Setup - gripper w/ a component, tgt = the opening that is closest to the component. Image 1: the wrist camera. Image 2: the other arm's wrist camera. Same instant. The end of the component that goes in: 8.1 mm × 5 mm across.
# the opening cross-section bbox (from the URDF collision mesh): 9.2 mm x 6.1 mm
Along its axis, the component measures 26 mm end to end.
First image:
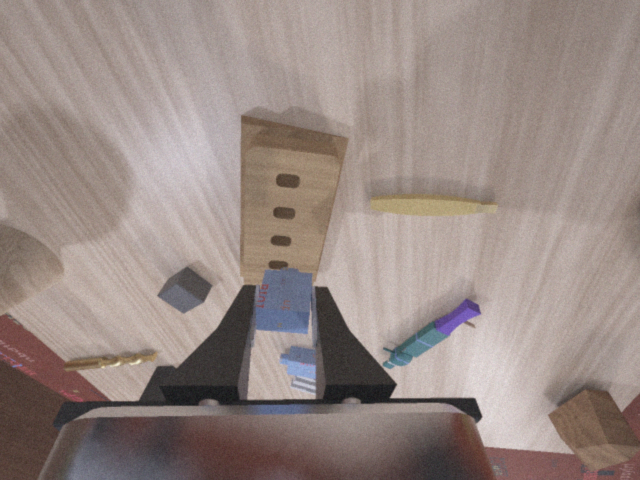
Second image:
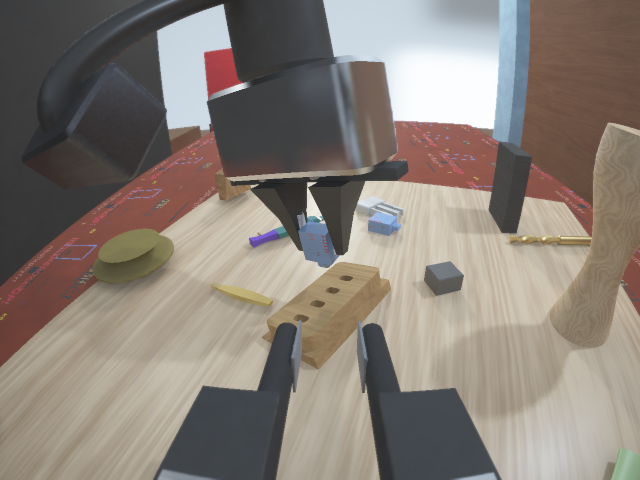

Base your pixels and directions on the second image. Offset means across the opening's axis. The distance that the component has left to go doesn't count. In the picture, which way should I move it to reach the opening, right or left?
right
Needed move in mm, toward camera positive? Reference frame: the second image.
4.9 mm
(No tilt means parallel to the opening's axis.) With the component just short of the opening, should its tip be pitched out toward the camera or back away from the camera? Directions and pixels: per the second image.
Out toward the camera
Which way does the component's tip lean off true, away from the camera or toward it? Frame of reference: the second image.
Away
